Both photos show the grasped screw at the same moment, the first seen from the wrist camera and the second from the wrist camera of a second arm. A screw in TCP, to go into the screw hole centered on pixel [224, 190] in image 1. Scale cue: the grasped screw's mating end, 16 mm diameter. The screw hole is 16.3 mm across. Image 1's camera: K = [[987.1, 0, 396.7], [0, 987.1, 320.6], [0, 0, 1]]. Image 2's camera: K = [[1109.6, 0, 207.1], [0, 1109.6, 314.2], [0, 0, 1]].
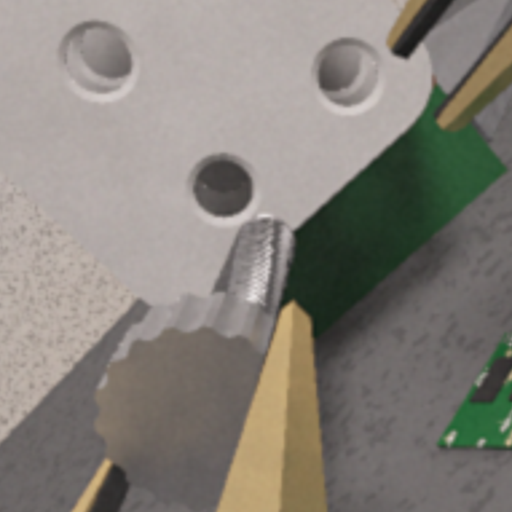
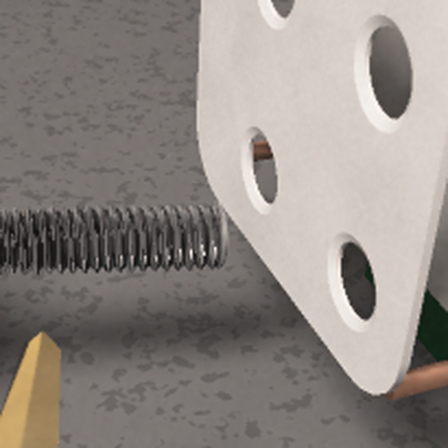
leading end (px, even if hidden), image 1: [266, 241]
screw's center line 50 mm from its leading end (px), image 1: [239, 317]
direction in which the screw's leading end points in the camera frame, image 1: [0.00, -0.41, 0.91]
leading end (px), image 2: [220, 236]
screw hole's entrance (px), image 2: [258, 170]
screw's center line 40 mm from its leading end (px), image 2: [48, 240]
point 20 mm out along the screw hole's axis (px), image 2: [176, 185]
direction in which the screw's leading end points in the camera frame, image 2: [0.97, -0.04, 0.23]
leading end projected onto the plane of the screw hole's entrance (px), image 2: [253, 229]
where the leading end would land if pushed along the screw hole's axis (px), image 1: [264, 233]
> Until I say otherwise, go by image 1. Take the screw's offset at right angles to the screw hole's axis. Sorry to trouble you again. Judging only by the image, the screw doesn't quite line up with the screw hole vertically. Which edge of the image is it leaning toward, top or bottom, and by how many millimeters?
Bottom, 12.4 mm
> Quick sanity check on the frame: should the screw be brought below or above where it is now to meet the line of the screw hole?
Above
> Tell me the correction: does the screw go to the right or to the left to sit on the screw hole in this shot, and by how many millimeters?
To the left, 10.3 millimeters
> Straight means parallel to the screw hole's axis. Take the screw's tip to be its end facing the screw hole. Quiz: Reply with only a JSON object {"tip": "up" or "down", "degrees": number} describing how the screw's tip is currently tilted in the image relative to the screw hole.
{"tip": "up", "degrees": 3}
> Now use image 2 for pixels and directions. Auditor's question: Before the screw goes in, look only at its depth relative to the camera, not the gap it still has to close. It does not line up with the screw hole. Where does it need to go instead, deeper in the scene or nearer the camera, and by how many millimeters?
Nearer the camera, 9.4 mm
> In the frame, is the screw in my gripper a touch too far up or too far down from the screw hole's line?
down
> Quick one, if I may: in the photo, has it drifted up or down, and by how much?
Down, 13.1 mm
